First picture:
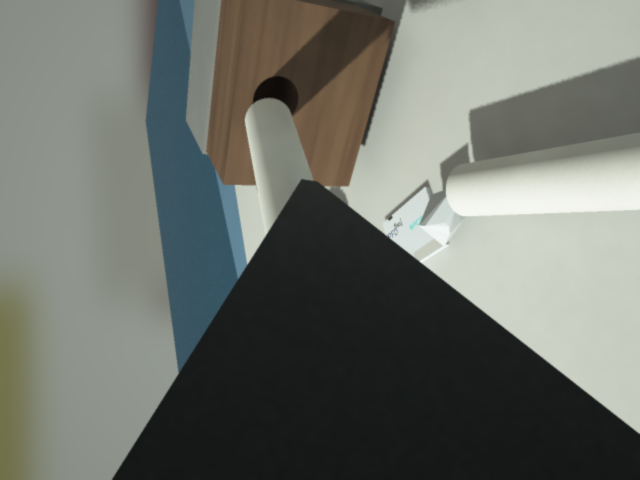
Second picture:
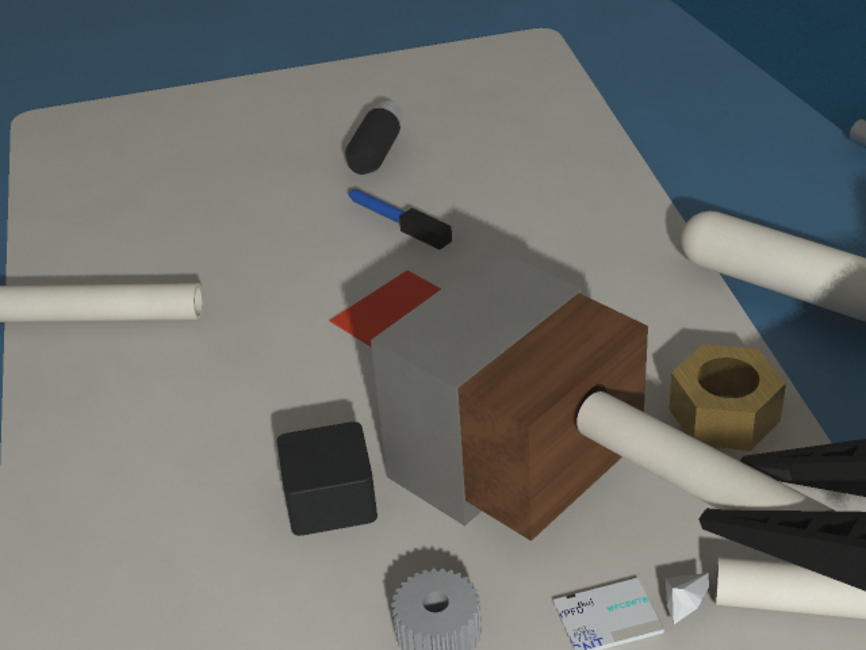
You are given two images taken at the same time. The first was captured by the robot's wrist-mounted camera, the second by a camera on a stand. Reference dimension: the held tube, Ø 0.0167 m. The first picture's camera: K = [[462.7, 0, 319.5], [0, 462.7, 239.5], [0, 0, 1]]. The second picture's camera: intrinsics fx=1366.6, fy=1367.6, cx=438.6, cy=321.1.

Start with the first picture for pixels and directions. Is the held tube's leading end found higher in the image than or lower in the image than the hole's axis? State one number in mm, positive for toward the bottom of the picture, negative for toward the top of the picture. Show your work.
Leading end at [268, 120], hole at [276, 100]
Gap along the axis ≈ 5.7 mm
Pushed straight in, it lands at [263, 114]
Its miss has a component of 12.1 px toward the bottom of the picture
Scale that way ≈ 2.67 px/mm
Offset = 12.1 / 2.67 = 4.5 mm
So: 4.5
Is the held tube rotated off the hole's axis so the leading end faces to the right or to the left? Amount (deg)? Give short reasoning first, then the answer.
Leading end at [268, 120]
30 mm back along its center line: [280, 166]
If it were straight, that would be at [298, 155]
The difference has a component of 18.2 px to the left
At about 3.09 px/mm, that's 18.2 / 3.09 = 5.9 mm
Its rear end leans asin(5.9 / 30) = 11° that way, so its leading end points to the right
So: 11 deg right
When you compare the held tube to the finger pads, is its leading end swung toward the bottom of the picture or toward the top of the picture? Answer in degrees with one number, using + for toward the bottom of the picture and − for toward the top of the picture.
-16
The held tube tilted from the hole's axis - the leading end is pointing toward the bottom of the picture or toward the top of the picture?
up
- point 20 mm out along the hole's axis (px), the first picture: [295, 120]
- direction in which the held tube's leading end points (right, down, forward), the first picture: [-0.20, -0.67, 0.72]
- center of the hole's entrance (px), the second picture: [591, 406]
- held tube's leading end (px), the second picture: [594, 413]
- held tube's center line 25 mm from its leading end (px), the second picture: [646, 441]
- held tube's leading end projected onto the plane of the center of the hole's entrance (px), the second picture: [581, 407]
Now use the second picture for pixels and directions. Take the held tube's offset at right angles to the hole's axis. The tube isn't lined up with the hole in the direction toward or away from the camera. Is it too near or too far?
Too near
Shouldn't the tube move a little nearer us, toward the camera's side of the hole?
No
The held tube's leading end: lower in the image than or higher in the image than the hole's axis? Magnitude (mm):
1.7 mm lower
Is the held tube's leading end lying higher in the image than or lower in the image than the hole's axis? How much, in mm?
1.7 mm lower
